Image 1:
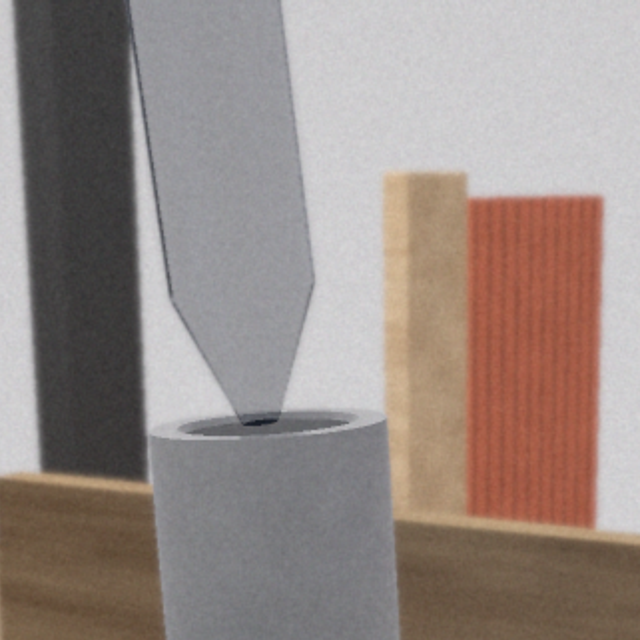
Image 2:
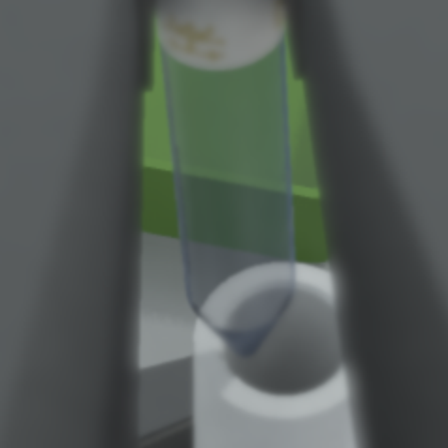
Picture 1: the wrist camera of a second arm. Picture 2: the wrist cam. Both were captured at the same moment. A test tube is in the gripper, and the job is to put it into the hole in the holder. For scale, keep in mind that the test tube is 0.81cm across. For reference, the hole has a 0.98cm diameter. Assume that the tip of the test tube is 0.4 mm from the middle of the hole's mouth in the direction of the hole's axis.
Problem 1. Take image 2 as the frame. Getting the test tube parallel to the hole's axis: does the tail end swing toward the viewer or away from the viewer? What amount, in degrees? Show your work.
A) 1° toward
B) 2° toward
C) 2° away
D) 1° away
Leading end at (245, 346)
30 mm back along its center line: (224, 66)
If it were straight, that would be at (253, 78)
The difference has a component of 11.2 px away from the viewer
At about 11.17 px/mm, that's 11.2 / 11.17 = 1.0 mm
Its tail end leans asin(1.0 / 30) = 2° that way, so its leading end points toward the viewer
Final answer: B

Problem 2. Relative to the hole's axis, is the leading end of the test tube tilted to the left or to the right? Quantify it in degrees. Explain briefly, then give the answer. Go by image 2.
Leading end at (245, 346)
30 mm back along its center line: (224, 66)
If it were straight, that would be at (253, 78)
The difference has a component of 29.4 px to the left
At about 15.1 px/mm, that's 29.4 / 15.1 = 1.9 mm
Its tail end leans asin(1.9 / 30) = 4° that way, so its leading end points to the right
Final answer: right, 4°

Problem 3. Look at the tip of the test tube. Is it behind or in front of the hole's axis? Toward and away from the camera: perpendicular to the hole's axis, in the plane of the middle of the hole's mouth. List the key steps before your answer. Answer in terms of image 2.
Image 2: leading end at (245, 346), hole at (284, 337)
Image 1: leading end at (260, 422), hole at (267, 423)
Let g be the gap along the axis, d the offset away from image 2's camera, and s the offset to the right in image 2
s ≈ -3.0 mm
In image 2 it looks -0.8 mm out along the axis: 0.57 g + 0.82 d + 0.02 s = -0.8
In image 1 it looks 0.0 mm out along the axis: 0.99 g + 0.06 d + 0.1 s = 0.0
Solving: g = 0.4 mm, d = -1.2 mm
Final answer: in front

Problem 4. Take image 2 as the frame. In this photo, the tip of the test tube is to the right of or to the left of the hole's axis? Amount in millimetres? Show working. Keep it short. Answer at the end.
Leading end at (245, 346), hole at (284, 337)
Gap along the axis ≈ 0.4 mm
Pushed straight in, it lands at (245, 349)
Its miss has a component of 38.9 px to the left
Scale that way ≈ 13.01 px/mm
Offset = 38.9 / 13.01 = 3.0 mm
Final answer: left, 3.0 mm
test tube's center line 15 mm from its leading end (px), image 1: (222, 145)
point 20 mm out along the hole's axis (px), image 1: (241, 57)
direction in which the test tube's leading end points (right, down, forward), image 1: [0.11, 0.94, 0.32]
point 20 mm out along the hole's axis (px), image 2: (293, 168)
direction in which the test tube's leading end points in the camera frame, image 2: [0.00, 0.81, 0.59]
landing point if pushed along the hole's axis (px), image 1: (261, 430)

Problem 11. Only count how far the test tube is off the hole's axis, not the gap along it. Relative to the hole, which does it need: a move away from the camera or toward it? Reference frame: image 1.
away
